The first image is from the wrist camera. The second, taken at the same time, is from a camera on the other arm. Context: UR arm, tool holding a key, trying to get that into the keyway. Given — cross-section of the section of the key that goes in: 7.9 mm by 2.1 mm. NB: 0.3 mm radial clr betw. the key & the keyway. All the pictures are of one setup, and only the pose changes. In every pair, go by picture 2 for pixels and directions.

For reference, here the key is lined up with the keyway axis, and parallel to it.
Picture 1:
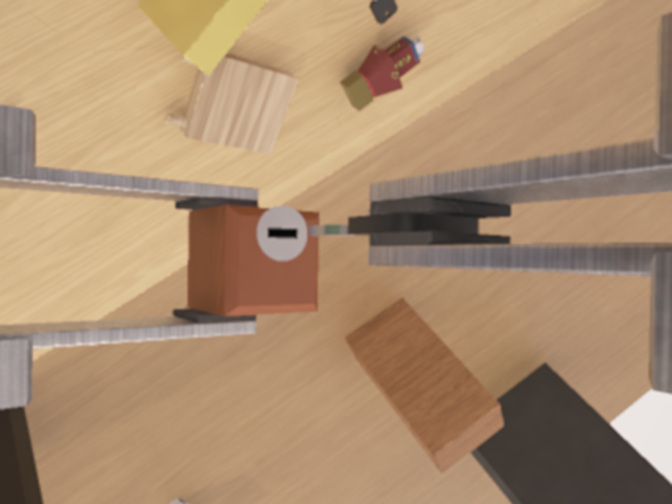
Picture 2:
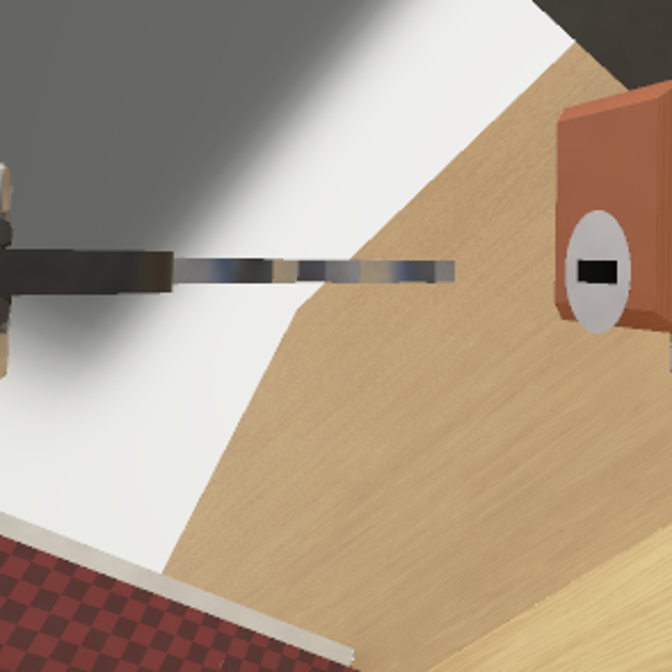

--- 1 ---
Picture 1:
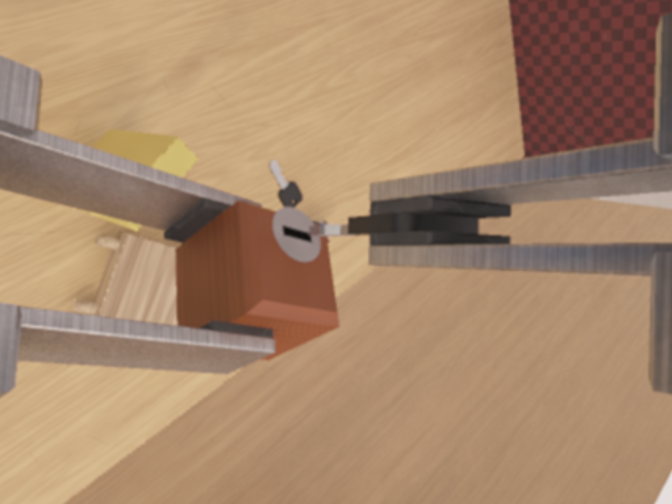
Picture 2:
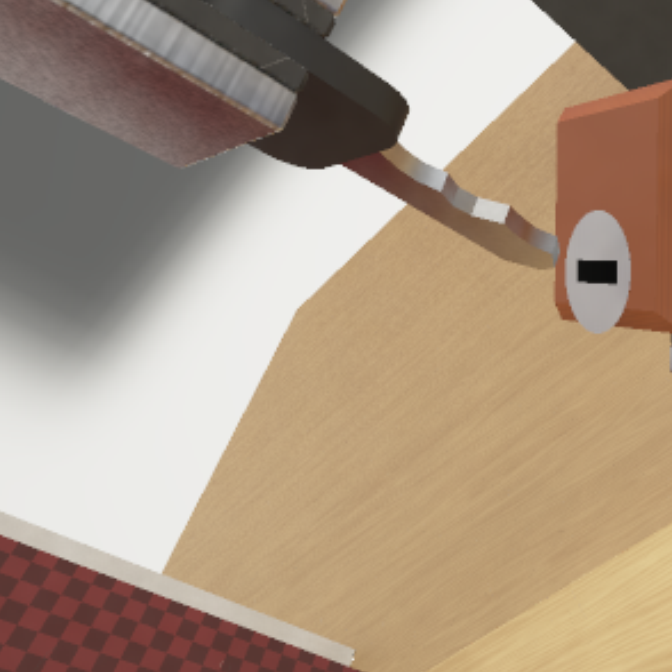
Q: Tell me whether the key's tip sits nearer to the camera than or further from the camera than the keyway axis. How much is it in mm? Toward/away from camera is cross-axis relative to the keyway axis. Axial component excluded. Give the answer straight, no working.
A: Further, 1.7 mm
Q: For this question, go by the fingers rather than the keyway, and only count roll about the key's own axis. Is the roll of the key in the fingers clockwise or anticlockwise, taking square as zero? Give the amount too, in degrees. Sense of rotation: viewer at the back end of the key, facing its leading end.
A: 0°
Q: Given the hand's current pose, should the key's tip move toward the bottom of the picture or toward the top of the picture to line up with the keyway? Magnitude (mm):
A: Down, 1.2 mm
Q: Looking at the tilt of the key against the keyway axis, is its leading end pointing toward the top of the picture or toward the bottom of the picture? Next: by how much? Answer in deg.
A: Down, 25°

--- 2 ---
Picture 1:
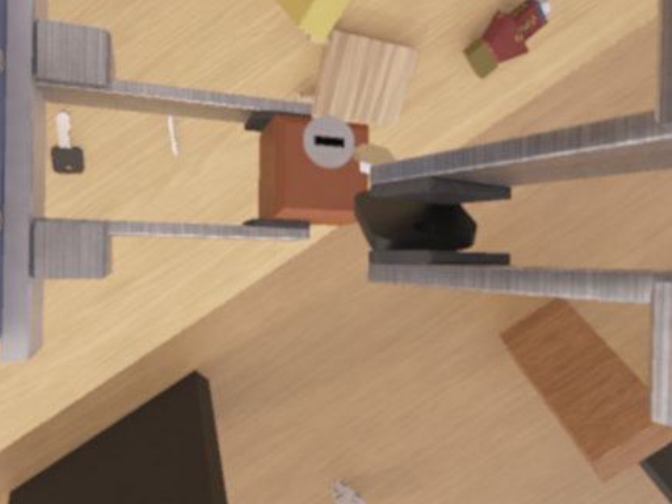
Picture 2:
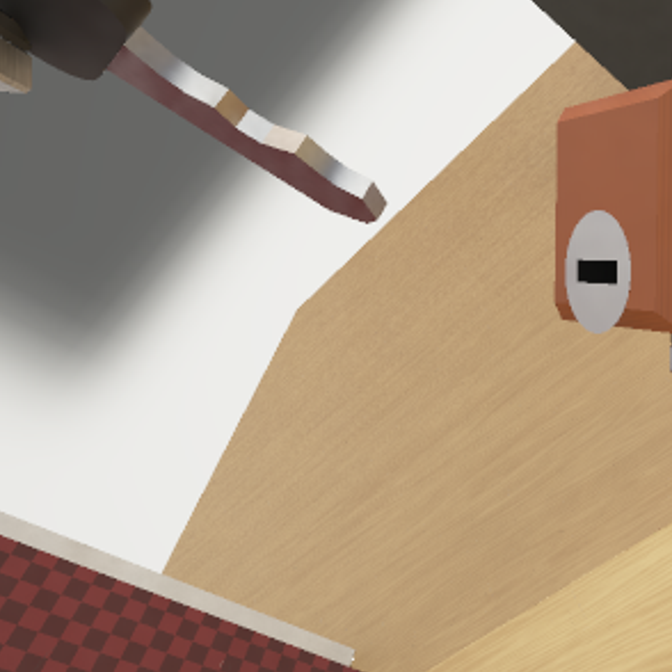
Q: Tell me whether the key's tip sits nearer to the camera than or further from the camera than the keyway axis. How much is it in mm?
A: Further, 2.5 mm
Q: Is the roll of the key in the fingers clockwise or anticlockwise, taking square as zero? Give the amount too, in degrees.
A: Anticlockwise, 8°
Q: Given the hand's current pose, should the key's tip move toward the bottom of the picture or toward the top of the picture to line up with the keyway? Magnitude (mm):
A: Down, 5.5 mm
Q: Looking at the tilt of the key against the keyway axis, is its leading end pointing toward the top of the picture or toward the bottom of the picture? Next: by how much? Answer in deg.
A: Down, 32°
